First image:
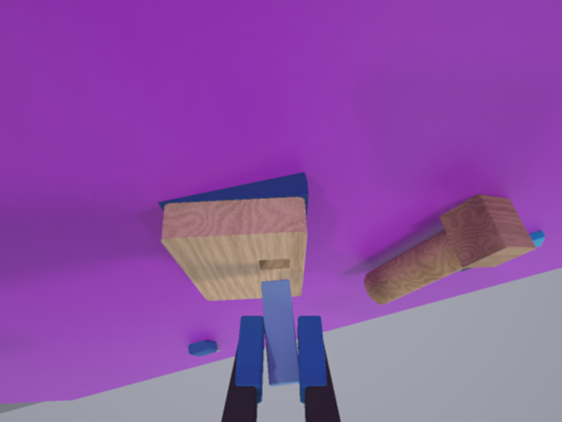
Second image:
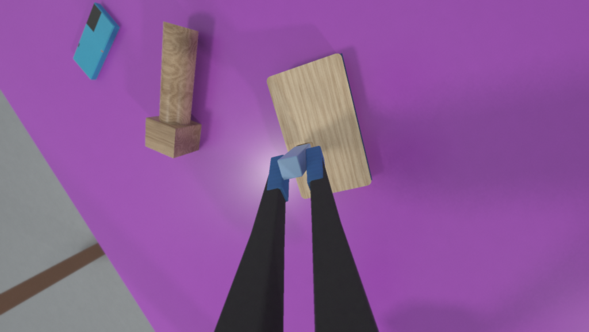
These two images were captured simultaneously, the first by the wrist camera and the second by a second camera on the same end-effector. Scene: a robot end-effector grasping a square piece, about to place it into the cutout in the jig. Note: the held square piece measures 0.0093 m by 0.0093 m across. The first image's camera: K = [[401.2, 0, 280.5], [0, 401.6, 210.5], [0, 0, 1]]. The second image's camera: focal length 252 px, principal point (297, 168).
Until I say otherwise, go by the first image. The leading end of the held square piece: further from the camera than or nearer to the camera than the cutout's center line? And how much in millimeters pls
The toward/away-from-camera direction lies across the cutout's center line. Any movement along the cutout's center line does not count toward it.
1 mm further
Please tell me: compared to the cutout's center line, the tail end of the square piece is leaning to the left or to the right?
right
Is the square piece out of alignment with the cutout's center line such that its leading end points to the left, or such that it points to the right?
left
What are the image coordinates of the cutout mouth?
(274, 264)
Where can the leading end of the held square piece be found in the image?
(275, 284)
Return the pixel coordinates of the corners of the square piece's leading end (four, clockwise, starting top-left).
(260, 281), (289, 278), (289, 286), (262, 289)
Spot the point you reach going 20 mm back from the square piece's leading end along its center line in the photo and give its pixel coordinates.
(281, 346)
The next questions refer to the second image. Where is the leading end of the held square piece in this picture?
(304, 153)
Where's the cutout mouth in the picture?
(306, 152)
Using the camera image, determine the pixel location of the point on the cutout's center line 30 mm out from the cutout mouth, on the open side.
(296, 164)
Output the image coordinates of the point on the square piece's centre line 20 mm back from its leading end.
(295, 162)
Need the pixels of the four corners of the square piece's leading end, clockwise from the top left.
(293, 146), (310, 143), (314, 159), (298, 163)
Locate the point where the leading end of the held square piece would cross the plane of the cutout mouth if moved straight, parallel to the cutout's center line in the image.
(305, 151)
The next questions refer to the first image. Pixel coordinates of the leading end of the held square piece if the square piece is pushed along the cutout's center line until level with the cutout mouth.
(274, 265)
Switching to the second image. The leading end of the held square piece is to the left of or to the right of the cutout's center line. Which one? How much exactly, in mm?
0 mm
